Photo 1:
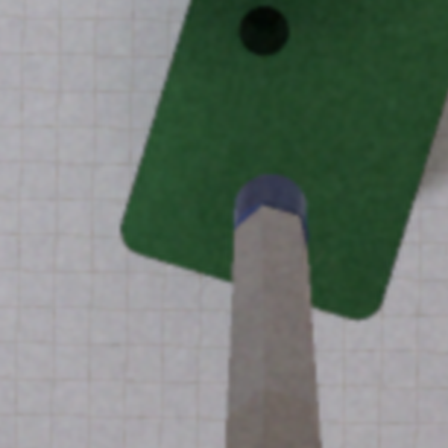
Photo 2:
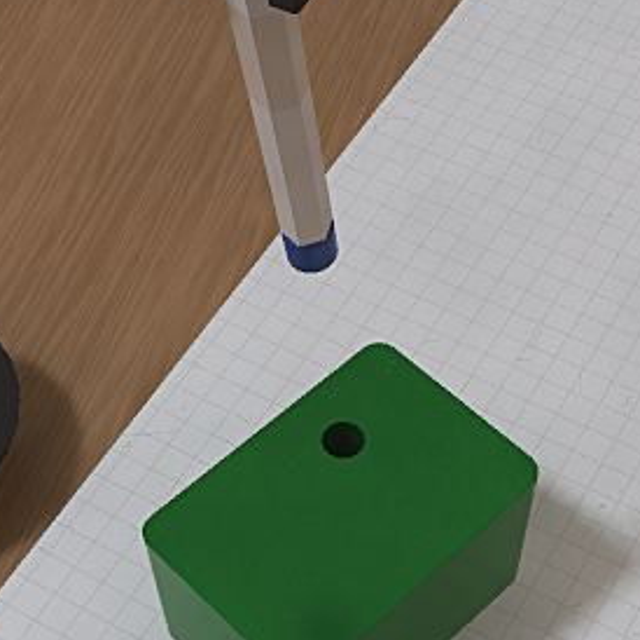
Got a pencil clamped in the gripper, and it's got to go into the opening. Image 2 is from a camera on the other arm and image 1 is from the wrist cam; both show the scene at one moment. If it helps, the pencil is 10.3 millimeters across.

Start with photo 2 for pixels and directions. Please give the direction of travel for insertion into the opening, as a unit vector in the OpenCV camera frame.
[0.02, 0.50, 0.86]

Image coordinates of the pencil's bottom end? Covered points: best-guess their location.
[312, 253]

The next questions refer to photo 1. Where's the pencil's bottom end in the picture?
[270, 204]

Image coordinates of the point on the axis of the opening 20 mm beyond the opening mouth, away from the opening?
[265, 47]

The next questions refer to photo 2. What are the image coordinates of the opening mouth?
[343, 439]

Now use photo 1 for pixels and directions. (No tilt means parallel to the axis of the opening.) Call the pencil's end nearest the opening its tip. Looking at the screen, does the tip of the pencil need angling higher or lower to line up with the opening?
Lower

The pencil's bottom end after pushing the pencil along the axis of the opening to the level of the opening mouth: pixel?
[264, 84]

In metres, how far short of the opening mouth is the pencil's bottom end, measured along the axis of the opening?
0.081 m

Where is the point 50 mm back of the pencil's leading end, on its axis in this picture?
[274, 440]

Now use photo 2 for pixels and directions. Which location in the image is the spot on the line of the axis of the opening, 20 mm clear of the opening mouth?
[342, 393]

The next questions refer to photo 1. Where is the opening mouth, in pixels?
[264, 31]

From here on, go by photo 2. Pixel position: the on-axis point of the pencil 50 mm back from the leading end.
[277, 83]

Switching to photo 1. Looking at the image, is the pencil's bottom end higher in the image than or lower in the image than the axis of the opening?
Lower

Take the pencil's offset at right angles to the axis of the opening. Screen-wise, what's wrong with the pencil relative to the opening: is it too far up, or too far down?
It's too far down on the screen.

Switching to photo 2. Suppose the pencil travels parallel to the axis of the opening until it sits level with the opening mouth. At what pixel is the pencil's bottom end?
[321, 474]

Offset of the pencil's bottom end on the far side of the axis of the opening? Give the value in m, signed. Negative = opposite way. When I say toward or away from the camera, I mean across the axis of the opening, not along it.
-0.010

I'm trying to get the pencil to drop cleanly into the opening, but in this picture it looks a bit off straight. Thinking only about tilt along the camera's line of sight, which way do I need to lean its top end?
Away from the camera
